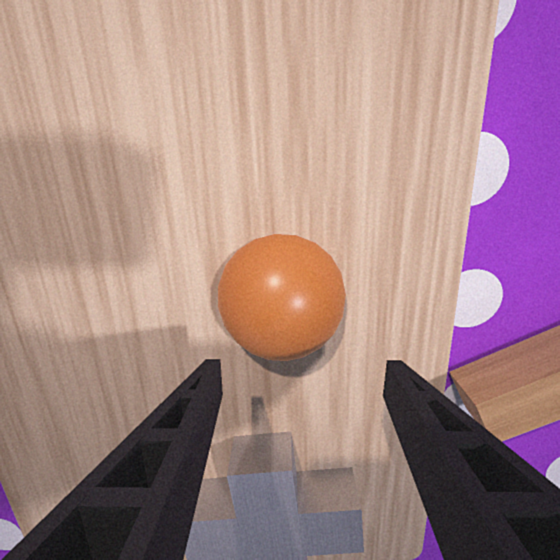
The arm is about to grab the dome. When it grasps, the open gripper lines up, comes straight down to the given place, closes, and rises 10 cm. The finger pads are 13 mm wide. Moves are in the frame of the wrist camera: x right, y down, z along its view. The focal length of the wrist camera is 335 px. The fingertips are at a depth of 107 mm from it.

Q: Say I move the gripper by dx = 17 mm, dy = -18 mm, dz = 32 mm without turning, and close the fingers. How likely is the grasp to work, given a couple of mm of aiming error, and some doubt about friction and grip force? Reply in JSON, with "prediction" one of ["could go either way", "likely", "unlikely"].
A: {"prediction": "unlikely"}
